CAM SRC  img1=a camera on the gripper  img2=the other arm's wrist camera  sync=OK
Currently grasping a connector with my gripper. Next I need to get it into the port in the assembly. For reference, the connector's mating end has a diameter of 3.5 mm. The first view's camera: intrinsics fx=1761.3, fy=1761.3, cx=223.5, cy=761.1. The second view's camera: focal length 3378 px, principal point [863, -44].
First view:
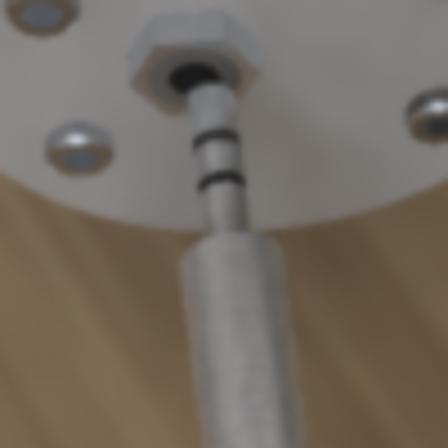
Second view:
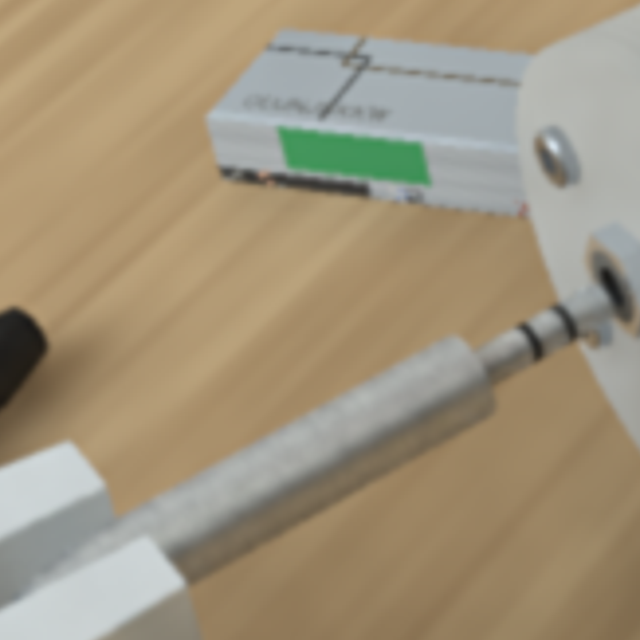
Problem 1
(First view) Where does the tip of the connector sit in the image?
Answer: [209, 93]

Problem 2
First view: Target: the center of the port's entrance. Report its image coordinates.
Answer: [194, 79]

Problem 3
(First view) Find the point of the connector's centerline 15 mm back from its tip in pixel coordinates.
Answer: [233, 272]

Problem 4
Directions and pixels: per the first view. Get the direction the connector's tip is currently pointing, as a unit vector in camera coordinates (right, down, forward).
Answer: [-0.12, -0.96, 0.24]

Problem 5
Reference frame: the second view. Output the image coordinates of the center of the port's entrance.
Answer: [612, 286]

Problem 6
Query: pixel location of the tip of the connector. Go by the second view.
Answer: [606, 299]

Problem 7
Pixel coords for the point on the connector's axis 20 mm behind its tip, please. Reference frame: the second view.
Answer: [409, 409]

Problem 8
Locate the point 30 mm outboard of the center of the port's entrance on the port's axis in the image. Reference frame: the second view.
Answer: [302, 441]

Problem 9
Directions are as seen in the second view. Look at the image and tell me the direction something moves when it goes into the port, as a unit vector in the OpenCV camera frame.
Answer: [0.82, -0.38, 0.44]

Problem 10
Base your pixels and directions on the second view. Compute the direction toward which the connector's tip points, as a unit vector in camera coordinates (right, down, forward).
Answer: [0.78, -0.41, 0.48]

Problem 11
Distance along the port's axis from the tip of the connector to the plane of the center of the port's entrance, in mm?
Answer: 1.2 mm

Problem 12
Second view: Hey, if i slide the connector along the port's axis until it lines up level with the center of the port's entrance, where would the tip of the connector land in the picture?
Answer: [619, 293]

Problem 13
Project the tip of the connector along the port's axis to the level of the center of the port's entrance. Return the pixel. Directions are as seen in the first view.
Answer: [208, 78]

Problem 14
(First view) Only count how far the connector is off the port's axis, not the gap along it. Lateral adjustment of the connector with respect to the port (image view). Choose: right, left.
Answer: Left

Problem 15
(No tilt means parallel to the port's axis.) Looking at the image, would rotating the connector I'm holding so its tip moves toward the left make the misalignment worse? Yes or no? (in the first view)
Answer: Yes

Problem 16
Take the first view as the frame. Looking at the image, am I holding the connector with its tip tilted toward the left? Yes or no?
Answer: Yes

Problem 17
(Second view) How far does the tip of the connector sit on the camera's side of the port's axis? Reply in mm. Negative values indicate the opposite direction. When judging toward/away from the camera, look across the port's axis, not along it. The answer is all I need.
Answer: 0.8

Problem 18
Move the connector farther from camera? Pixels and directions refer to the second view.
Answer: Yes
